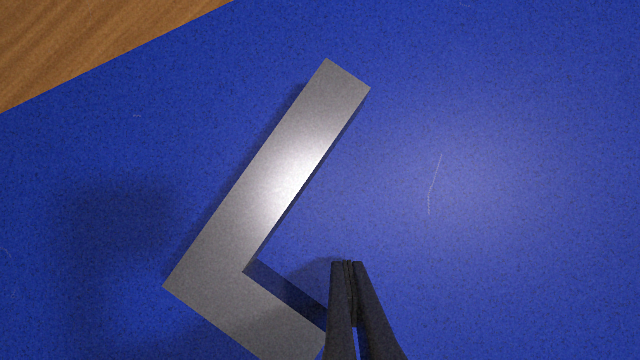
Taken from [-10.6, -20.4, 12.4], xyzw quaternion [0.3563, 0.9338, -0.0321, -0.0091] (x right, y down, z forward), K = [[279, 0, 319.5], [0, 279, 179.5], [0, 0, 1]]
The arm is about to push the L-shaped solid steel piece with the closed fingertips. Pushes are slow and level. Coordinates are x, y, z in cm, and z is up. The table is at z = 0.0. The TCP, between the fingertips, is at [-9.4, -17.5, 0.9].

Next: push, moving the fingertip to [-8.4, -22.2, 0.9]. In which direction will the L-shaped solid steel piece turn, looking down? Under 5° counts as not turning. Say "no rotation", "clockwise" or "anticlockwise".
no rotation

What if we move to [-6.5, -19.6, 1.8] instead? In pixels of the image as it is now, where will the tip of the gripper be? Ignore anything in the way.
[253, 288]
